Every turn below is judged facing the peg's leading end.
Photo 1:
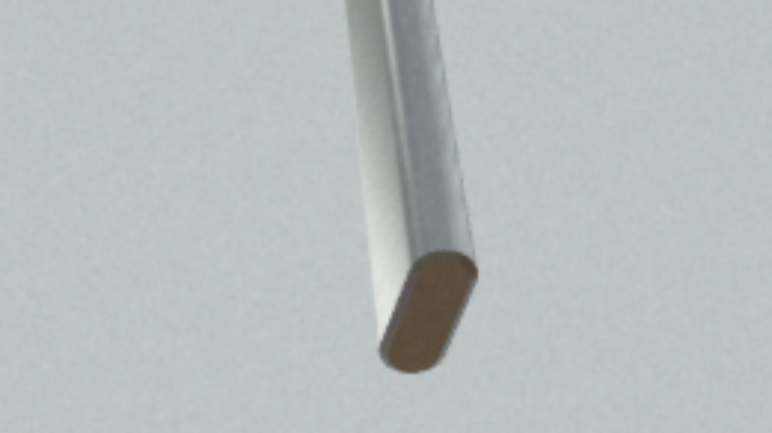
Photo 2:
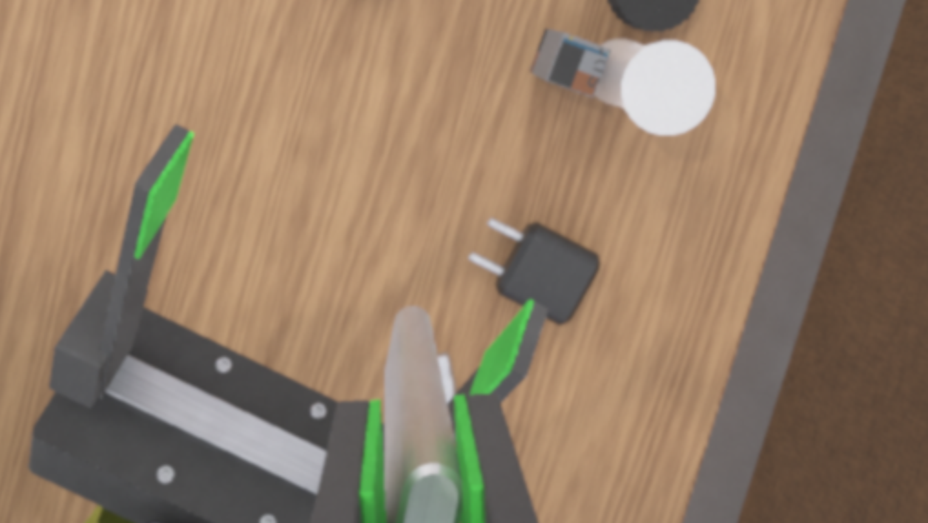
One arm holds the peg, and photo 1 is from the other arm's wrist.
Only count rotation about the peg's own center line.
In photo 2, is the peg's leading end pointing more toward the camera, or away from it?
away

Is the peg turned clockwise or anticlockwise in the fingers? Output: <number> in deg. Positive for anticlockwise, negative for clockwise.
14

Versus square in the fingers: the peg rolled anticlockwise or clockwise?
anticlockwise
